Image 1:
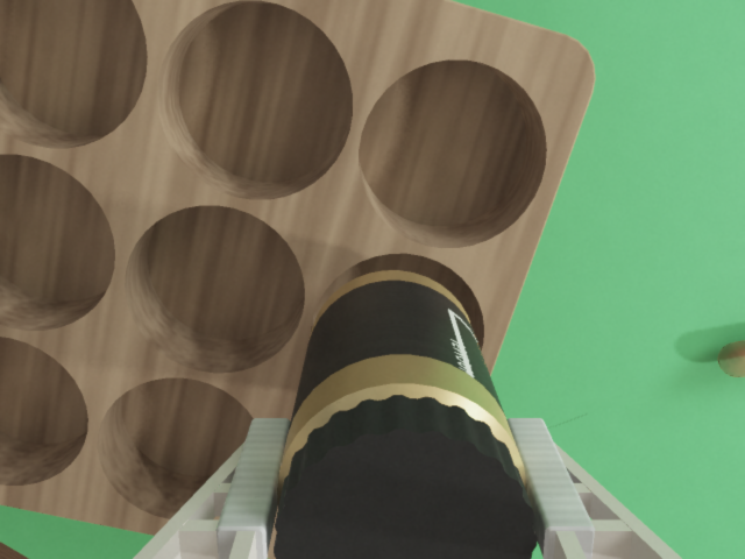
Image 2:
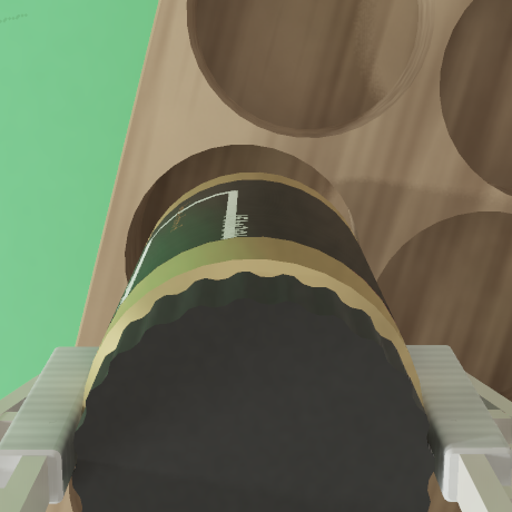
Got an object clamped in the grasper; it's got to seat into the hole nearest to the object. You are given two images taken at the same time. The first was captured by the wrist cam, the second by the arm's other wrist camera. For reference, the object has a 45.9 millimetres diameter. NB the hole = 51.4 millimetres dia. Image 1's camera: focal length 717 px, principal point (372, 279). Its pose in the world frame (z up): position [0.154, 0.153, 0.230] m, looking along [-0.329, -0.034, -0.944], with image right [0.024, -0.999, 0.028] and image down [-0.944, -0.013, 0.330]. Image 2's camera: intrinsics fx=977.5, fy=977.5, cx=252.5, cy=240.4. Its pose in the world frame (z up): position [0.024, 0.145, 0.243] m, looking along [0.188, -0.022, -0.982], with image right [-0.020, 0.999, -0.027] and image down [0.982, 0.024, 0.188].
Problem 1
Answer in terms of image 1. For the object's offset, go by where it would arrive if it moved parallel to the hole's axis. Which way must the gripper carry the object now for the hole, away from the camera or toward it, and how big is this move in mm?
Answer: Away from the camera, 1.8 mm.
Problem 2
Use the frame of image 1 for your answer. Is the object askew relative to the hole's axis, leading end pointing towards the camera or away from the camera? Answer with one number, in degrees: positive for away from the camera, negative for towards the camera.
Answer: 2
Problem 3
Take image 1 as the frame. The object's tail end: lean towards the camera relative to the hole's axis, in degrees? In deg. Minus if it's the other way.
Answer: 2
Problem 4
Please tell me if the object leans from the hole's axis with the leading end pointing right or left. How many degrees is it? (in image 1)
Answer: Right, 1°
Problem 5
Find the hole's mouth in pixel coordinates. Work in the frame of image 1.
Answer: (397, 336)
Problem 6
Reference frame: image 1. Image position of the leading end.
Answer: (391, 346)
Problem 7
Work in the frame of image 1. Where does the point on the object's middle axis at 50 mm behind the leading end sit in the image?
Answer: (397, 435)
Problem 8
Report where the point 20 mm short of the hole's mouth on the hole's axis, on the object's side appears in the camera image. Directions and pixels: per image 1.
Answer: (402, 366)
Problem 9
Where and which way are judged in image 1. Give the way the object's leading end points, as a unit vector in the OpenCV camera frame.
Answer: [0.00, -0.29, 0.96]
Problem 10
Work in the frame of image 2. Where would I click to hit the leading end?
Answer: (252, 280)
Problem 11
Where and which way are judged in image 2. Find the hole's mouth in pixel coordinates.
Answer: (242, 262)
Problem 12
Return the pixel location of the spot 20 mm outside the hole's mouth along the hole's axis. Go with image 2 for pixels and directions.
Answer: (238, 284)
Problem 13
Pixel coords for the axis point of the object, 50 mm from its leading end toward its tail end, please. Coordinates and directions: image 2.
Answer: (252, 365)
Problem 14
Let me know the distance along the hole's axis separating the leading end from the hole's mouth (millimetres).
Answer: 10.5 mm
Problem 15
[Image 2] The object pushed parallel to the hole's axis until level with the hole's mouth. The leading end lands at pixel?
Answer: (253, 269)
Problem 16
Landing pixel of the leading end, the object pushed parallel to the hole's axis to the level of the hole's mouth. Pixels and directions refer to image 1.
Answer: (389, 331)
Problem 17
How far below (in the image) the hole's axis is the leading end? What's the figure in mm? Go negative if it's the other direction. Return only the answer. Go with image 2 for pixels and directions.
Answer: 1.5
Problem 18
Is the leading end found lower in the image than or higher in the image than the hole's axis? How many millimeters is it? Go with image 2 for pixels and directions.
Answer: Lower, 1.5 mm
